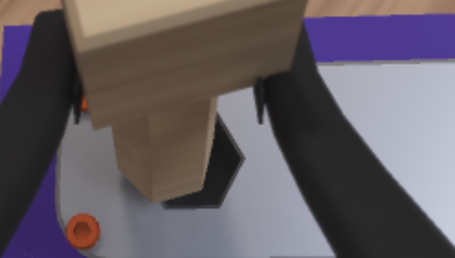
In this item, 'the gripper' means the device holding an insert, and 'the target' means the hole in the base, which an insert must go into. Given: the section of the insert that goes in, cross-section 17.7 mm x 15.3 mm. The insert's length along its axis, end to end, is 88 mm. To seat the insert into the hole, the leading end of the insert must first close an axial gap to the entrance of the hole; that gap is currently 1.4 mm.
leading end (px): (165, 155)
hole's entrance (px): (190, 159)
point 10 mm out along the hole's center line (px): (187, 150)
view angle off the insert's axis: 16°
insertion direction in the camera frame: [0.08, 0.42, 0.90]
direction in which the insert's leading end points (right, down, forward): [0.00, 0.53, 0.85]
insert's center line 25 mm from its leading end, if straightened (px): (152, 129)
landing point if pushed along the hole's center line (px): (166, 156)

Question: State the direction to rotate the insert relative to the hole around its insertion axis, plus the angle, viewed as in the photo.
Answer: clockwise, 16°

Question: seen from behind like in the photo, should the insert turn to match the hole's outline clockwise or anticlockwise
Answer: clockwise

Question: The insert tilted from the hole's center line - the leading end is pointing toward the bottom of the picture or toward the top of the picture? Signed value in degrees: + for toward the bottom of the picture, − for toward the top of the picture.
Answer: 7

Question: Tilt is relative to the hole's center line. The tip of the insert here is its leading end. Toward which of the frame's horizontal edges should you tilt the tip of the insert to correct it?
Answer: Toward the top edge
